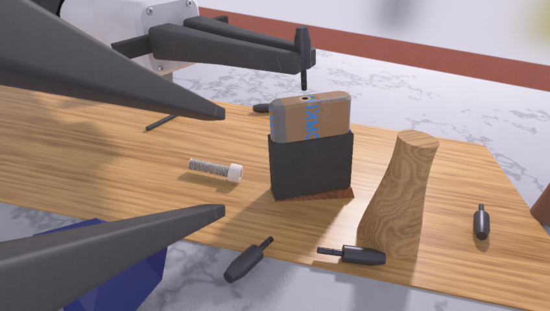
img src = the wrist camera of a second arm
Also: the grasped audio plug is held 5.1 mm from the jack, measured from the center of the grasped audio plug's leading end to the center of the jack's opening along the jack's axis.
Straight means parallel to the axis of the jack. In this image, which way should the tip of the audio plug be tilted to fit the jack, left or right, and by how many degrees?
Left, 2 degrees
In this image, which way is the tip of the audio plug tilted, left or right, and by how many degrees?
Right, 2 degrees
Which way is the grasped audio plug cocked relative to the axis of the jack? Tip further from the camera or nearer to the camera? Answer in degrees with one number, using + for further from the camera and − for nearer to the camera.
1
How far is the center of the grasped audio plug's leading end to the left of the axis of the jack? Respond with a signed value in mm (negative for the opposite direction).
0.4
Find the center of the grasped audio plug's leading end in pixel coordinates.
(304, 90)
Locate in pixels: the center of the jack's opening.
(305, 98)
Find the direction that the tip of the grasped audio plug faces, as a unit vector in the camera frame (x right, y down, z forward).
[0.07, 0.85, 0.52]
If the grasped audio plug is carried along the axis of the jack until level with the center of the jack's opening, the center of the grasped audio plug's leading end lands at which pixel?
(304, 98)
